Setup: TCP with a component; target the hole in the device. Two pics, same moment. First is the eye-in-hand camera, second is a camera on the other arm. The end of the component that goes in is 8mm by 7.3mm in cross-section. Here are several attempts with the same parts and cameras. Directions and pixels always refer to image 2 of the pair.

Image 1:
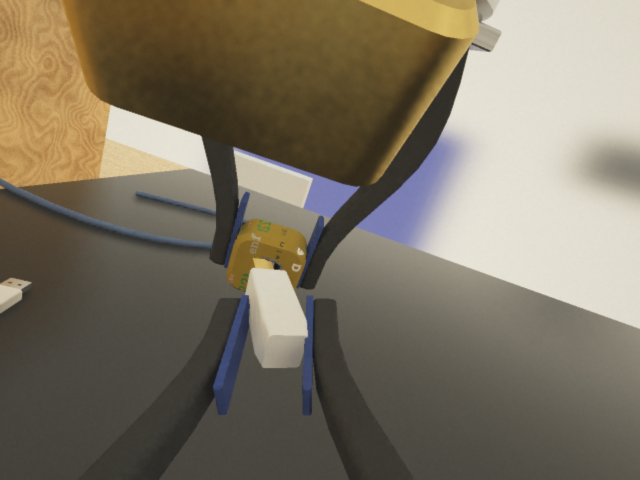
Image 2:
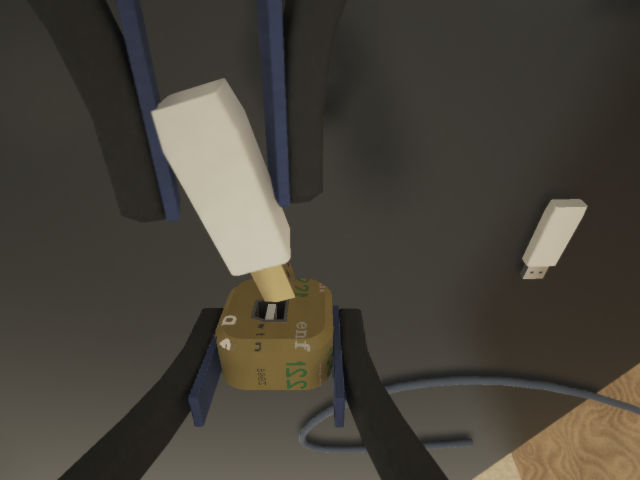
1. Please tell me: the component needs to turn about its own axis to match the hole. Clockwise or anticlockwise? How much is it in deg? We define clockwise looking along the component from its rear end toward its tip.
clockwise, 4°
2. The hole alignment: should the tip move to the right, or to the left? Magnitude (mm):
left, 3 mm
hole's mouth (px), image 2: (270, 309)
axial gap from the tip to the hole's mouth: 12 mm

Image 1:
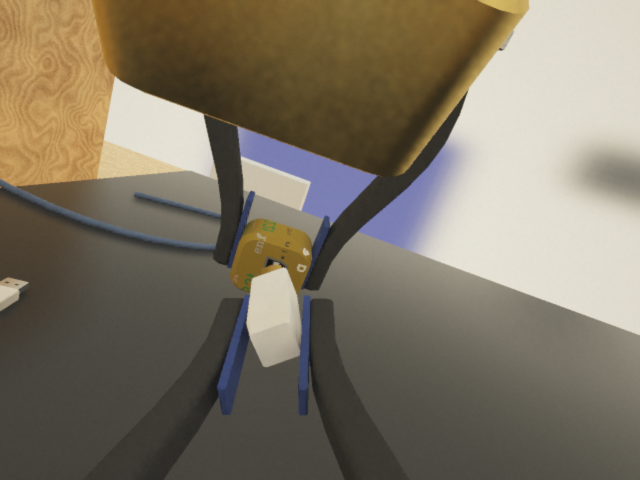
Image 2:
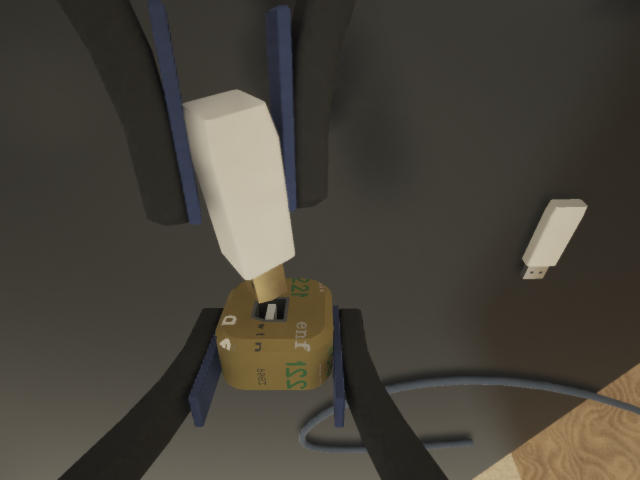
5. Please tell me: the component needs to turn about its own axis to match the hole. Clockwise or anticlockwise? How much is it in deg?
clockwise, 37°
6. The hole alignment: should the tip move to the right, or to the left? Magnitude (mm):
right, 1 mm
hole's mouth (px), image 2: (270, 309)
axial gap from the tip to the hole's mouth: 10 mm

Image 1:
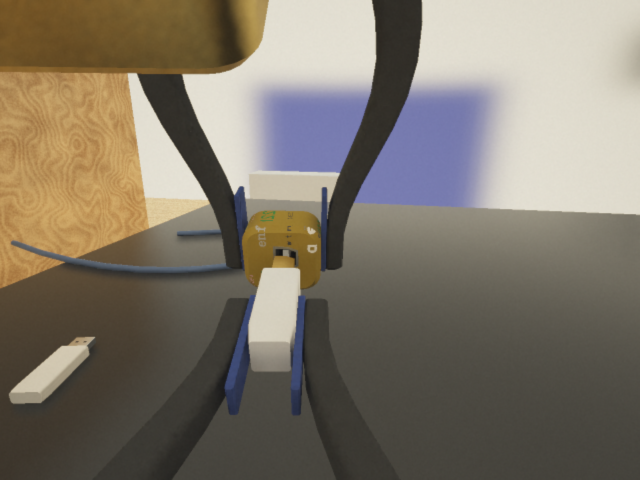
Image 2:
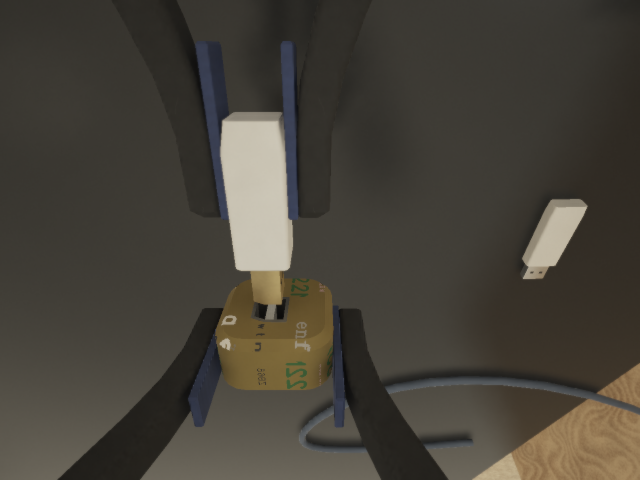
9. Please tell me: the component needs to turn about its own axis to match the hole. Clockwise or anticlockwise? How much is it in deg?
0°
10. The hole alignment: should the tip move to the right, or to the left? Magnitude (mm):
0 mm
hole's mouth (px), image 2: (270, 309)
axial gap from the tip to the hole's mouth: 5 mm
